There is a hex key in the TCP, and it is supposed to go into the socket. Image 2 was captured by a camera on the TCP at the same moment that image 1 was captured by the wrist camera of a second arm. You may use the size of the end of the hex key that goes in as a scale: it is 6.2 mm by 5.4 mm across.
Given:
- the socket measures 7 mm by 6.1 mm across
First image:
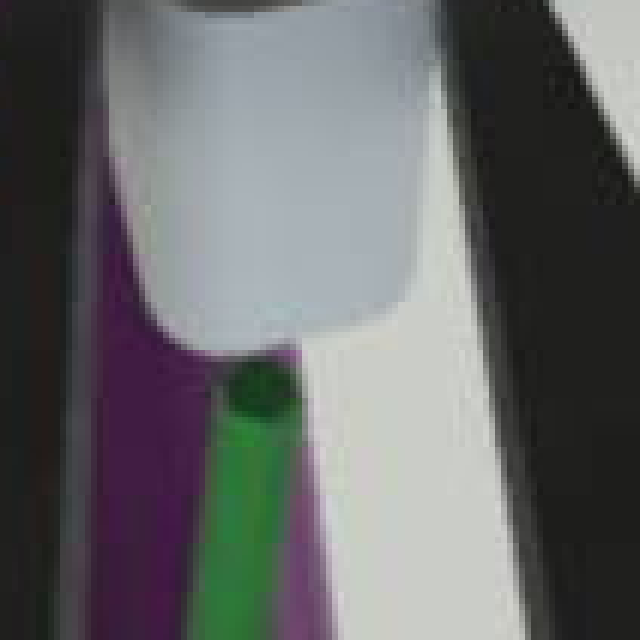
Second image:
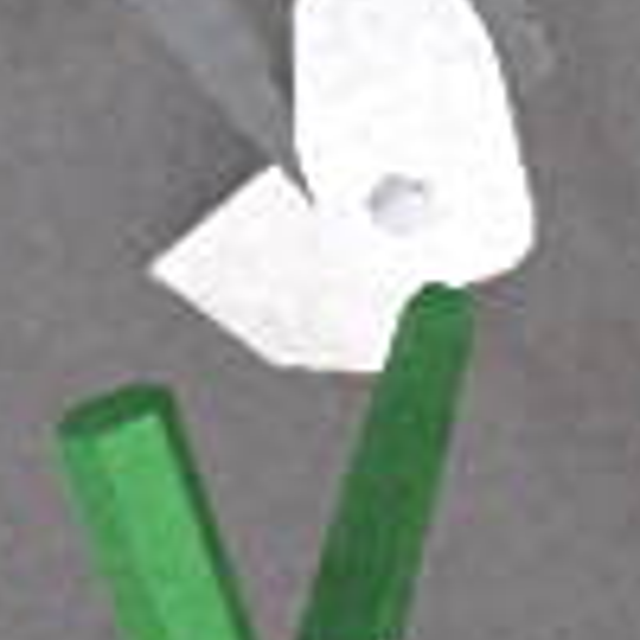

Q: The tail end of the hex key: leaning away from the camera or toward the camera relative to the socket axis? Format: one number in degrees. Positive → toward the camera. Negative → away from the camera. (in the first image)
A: 10

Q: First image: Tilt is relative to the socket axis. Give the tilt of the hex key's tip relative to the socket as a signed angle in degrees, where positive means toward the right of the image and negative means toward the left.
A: +5°

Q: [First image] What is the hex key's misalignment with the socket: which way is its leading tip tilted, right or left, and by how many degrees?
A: Right, 5 degrees

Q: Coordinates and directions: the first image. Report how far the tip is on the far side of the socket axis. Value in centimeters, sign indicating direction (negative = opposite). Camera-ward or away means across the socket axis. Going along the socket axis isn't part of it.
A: 0.0
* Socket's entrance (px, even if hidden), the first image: (232,210)
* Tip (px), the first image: (262,384)
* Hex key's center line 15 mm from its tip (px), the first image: (242,526)
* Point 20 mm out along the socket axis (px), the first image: (231,377)
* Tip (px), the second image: (439,311)
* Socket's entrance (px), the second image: (401,208)
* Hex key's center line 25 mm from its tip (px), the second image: (402,445)
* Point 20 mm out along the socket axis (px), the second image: (413,315)
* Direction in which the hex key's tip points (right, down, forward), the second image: [0.15, -0.28, 0.95]
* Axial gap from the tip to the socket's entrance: 2.1 cm
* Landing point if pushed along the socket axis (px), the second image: (424,197)
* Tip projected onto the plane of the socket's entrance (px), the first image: (266,206)
